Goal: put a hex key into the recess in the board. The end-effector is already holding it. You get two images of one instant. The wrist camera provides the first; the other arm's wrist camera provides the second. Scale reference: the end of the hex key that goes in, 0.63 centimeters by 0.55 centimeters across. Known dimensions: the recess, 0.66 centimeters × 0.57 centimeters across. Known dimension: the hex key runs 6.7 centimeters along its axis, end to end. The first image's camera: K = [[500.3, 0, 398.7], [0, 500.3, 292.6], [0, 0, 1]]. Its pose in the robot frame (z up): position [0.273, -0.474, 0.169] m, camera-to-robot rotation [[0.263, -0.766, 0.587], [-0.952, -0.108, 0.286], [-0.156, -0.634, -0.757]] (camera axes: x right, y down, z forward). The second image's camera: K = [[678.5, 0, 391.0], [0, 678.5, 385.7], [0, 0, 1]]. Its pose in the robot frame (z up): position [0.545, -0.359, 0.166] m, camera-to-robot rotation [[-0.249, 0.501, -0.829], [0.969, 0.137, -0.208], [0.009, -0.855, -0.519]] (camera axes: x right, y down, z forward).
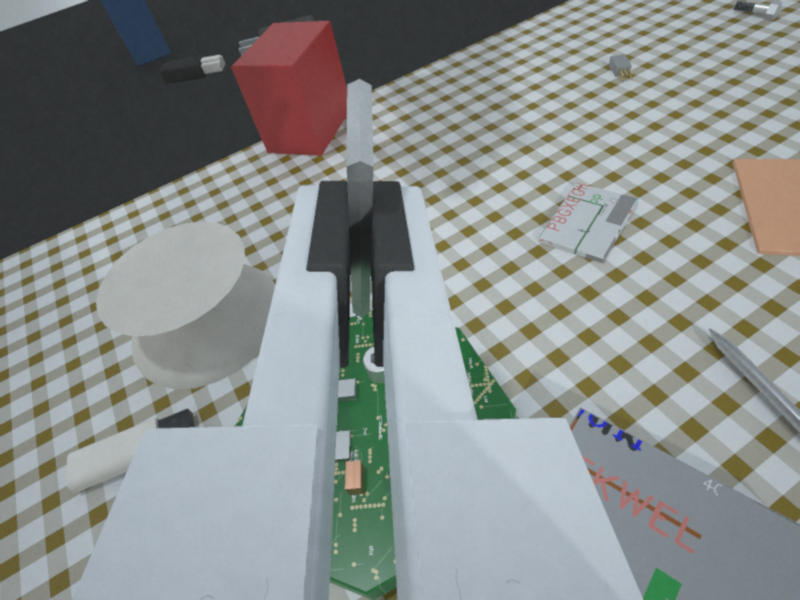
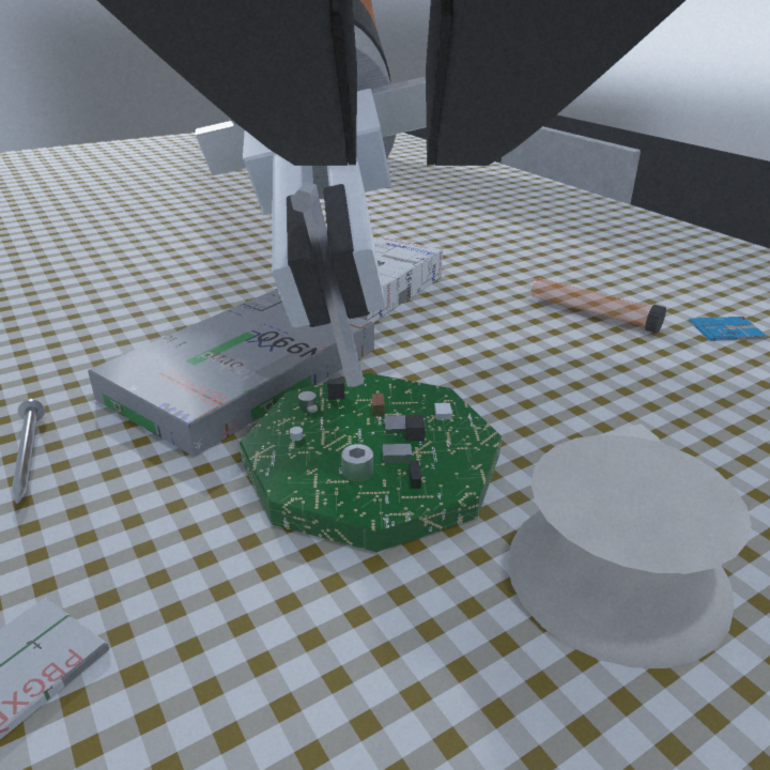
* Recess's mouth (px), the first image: x=378, y=357
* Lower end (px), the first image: x=361, y=308
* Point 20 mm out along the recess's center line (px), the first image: x=366, y=325
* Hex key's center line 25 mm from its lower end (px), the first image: x=360, y=264
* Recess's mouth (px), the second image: x=357, y=452
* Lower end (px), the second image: x=355, y=384
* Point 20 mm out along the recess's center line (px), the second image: x=356, y=405
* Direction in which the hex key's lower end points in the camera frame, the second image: [0.21, 0.91, 0.37]
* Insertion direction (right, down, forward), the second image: [-0.01, 0.85, 0.52]
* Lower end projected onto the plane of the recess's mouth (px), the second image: x=357, y=453
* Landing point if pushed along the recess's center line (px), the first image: x=378, y=357
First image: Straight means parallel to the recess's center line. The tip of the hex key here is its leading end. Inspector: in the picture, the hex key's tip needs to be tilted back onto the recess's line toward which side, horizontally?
Right
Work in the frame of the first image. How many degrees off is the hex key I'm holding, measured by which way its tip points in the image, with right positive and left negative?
-8.9°
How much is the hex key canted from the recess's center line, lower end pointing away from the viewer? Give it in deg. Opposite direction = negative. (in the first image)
12.7
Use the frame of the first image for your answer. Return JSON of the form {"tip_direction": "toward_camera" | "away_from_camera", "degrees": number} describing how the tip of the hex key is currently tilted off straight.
{"tip_direction": "away_from_camera", "degrees": 12.7}
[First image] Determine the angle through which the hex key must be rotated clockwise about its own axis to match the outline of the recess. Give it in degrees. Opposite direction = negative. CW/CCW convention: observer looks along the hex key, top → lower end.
0.0
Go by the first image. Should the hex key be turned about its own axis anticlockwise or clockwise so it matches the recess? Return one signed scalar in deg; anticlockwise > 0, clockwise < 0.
0.0
